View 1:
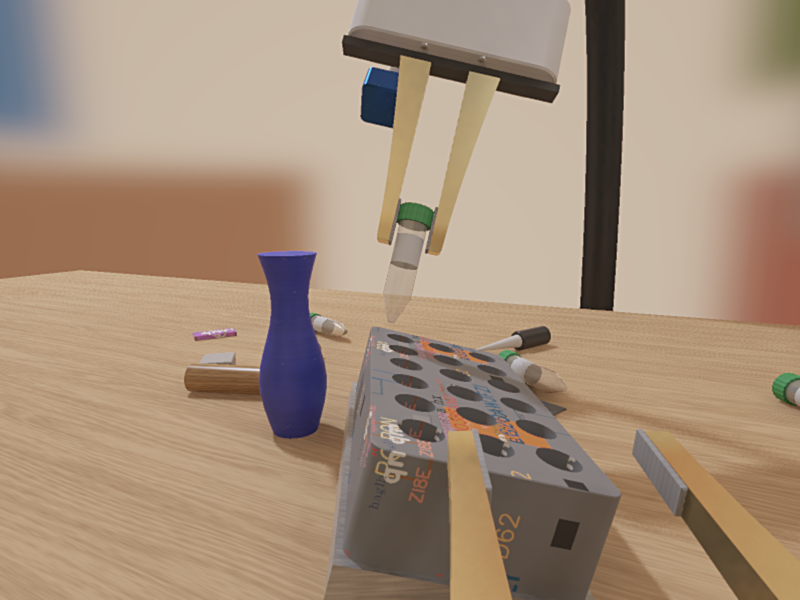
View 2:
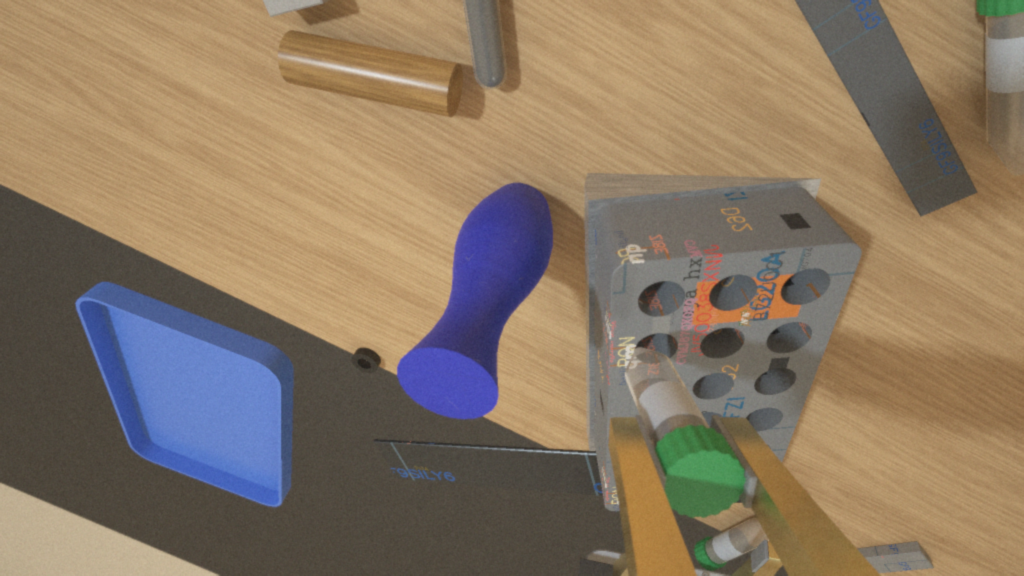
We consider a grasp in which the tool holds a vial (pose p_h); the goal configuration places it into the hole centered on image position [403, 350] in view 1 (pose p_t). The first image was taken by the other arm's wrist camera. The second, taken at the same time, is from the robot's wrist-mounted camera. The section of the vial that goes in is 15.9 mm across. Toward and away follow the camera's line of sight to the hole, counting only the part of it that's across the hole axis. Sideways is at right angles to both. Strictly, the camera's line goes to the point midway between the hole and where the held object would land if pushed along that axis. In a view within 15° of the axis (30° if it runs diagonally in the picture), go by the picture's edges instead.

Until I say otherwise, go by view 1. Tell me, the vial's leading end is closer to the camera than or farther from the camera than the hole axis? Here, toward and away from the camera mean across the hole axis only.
Farther
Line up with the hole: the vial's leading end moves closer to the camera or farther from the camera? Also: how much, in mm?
Closer, 9.5 mm
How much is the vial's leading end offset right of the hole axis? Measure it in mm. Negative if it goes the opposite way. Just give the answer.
-10.3
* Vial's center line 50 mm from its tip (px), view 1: (410, 236)
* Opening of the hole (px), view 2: (656, 348)
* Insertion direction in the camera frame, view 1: [-0.24, 0.96, 0.16]
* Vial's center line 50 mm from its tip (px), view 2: (682, 440)
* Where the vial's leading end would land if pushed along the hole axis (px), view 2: (633, 330)
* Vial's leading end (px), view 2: (639, 352)
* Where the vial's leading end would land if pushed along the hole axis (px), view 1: (385, 341)
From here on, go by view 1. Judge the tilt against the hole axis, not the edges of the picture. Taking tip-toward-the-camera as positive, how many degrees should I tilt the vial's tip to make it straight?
-18 degrees
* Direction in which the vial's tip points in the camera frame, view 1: [-0.22, 0.96, -0.16]
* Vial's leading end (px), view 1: (390, 322)
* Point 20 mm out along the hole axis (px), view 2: (669, 389)
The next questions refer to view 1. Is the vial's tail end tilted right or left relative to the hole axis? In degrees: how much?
Left, 1°
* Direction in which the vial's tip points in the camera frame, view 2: [0.00, -0.34, 0.94]
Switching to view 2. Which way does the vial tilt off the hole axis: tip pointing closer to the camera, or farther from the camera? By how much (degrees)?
Farther, 18°
